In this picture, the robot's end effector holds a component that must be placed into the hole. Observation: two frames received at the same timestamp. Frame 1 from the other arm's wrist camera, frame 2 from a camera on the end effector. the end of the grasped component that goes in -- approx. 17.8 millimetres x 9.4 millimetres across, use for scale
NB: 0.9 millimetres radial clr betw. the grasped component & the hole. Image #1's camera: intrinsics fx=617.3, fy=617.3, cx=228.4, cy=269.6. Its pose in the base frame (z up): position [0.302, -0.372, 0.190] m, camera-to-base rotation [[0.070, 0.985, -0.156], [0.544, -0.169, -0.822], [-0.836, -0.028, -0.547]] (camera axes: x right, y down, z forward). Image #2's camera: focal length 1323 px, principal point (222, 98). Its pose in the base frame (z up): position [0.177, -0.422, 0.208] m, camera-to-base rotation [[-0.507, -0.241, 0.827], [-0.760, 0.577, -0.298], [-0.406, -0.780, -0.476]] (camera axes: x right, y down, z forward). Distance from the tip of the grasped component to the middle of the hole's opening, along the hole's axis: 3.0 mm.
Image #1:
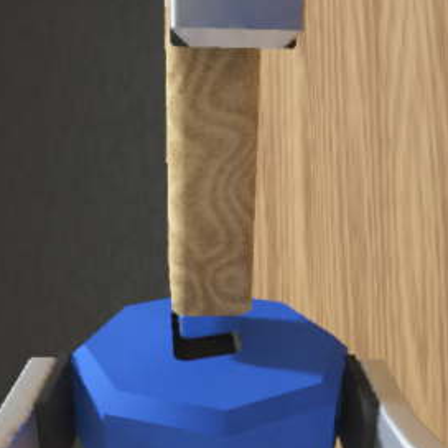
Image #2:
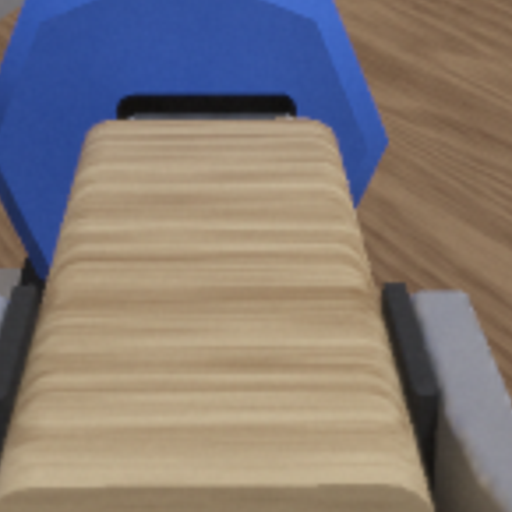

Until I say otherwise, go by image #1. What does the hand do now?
It's lined up and straight, so guide it straight in.
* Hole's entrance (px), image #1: (205, 332)
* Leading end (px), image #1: (206, 314)
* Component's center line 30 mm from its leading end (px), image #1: (208, 132)
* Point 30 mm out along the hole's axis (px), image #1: (206, 152)
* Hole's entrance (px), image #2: (206, 142)
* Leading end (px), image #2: (210, 154)
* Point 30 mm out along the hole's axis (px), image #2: (206, 262)
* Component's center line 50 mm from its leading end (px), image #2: (210, 405)
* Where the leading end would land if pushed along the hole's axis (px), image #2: (210, 144)
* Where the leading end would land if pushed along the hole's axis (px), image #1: (206, 331)
